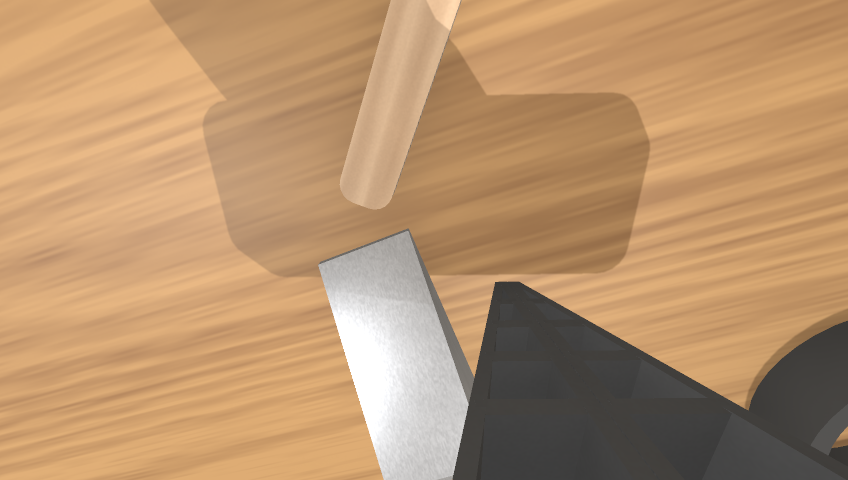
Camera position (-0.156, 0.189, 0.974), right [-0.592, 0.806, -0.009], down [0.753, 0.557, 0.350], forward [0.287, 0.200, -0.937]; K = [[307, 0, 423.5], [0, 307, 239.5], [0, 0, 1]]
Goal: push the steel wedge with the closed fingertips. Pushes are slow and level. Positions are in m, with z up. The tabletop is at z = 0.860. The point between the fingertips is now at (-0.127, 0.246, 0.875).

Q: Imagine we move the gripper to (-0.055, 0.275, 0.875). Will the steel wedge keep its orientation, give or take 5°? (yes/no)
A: no
